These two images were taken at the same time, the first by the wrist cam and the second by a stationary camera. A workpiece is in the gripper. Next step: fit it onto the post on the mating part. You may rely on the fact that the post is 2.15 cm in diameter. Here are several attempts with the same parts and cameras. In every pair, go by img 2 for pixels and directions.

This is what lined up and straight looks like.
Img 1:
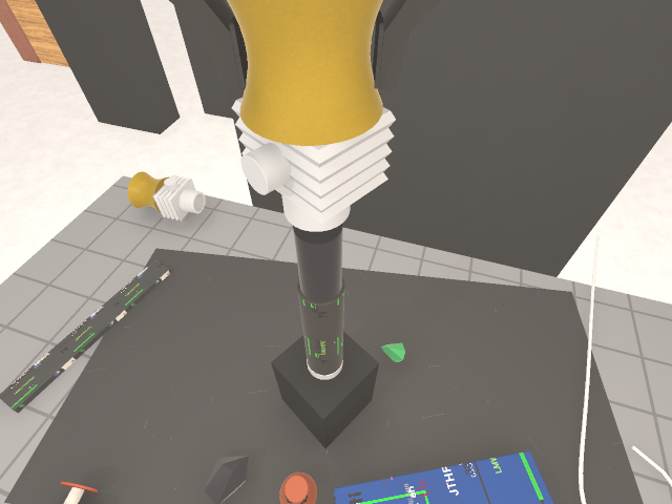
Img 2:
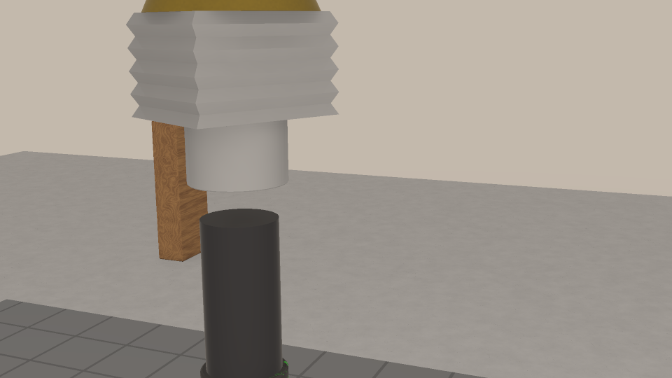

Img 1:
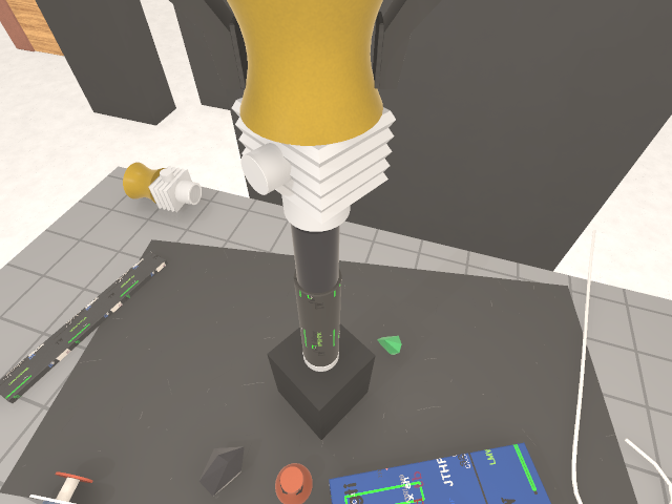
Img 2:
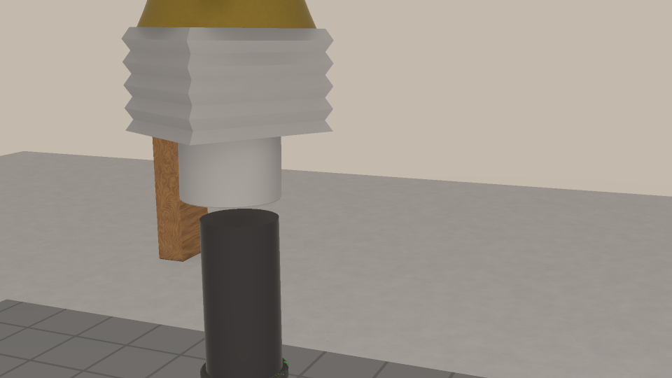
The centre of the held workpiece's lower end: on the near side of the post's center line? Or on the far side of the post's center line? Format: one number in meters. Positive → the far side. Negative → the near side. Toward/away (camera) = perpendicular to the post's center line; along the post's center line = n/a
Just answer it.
-0.0007
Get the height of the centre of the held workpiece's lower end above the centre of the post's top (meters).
0.0059

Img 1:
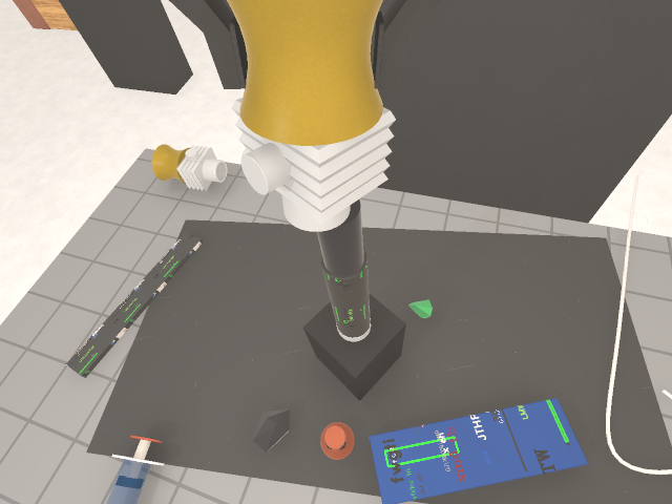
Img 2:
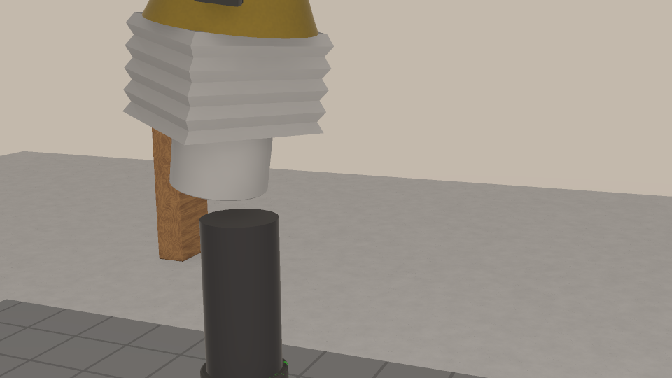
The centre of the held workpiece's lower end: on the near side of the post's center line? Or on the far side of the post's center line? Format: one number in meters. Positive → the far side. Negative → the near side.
0.0084
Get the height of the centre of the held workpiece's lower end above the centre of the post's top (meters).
0.0077

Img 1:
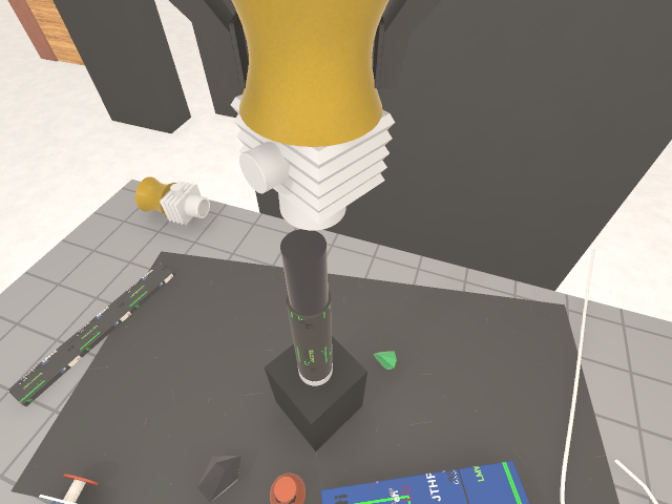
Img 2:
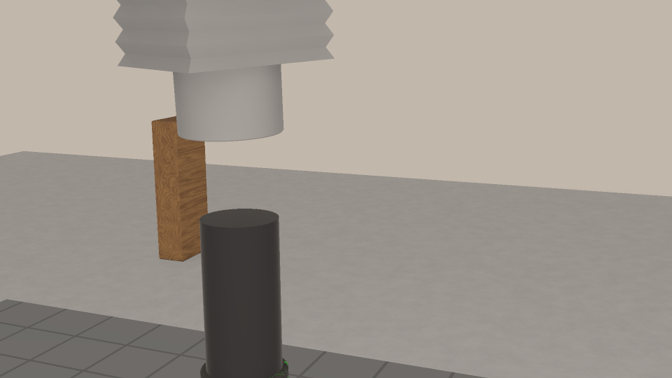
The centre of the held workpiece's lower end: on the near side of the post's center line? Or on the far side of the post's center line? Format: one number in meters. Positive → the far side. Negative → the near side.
-0.0054
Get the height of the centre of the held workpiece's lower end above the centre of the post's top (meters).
0.0242

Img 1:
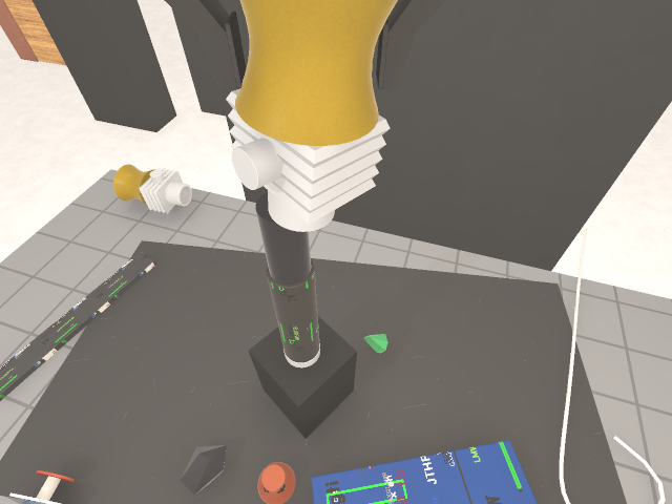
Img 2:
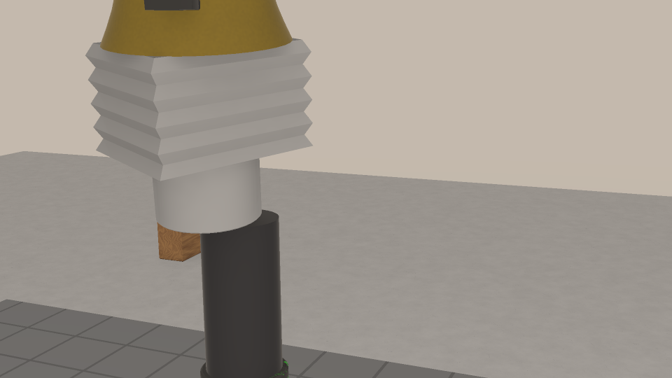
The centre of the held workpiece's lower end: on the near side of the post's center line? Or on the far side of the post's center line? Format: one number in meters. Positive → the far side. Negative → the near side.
-0.0080
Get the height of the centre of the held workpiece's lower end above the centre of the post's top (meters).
0.0032

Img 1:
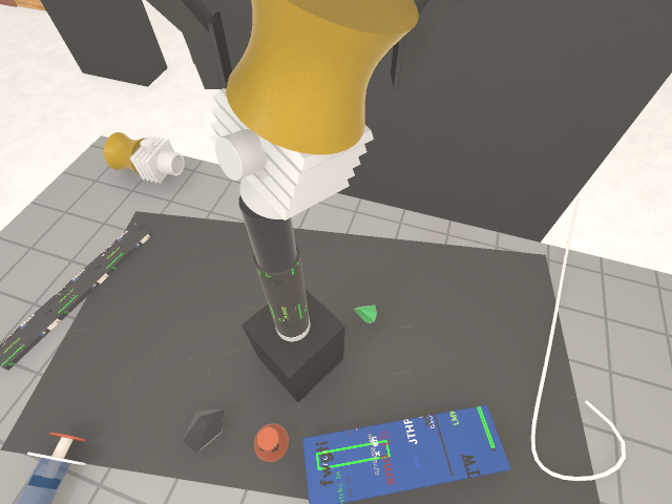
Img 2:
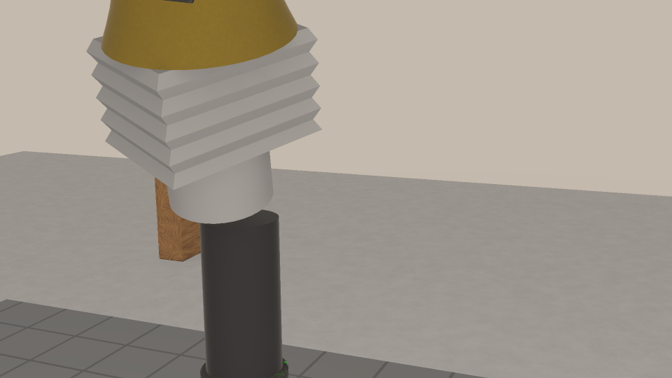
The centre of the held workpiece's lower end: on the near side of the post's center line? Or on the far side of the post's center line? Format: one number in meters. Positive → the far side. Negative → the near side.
-0.0047
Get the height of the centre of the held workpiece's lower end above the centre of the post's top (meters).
0.0071
